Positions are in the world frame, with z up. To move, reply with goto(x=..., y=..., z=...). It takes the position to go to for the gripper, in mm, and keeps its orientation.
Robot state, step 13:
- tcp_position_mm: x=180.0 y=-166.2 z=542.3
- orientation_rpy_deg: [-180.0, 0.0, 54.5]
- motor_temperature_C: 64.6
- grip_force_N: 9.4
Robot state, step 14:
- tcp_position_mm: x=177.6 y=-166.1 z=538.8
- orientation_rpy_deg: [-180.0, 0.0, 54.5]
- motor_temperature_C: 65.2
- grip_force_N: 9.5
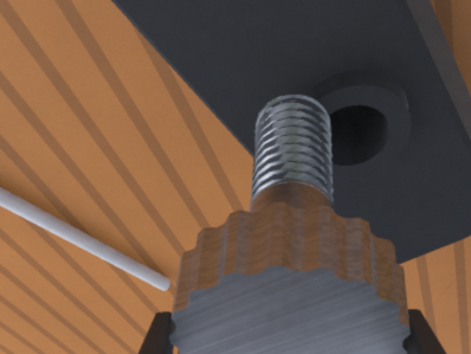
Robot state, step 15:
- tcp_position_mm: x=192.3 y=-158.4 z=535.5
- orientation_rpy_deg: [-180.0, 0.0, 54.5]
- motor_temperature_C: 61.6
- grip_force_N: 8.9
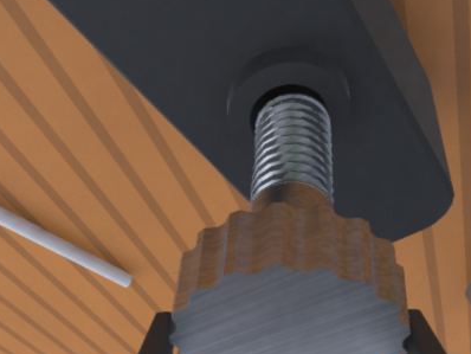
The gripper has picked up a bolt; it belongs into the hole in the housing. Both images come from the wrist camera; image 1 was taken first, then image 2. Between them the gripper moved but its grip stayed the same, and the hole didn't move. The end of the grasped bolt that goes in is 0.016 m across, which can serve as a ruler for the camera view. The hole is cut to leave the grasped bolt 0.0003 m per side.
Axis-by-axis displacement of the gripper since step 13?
x=12.3 y=7.8 z=-6.8

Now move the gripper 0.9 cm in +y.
goto(x=192.3, y=-149.4, z=535.5)
